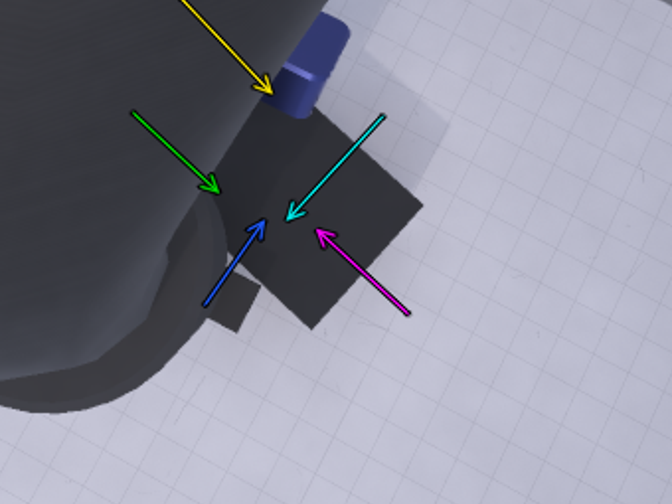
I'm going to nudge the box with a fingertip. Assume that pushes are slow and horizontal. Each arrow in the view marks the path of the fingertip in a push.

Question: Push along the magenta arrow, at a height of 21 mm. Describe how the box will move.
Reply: It slides along with almost no turn.
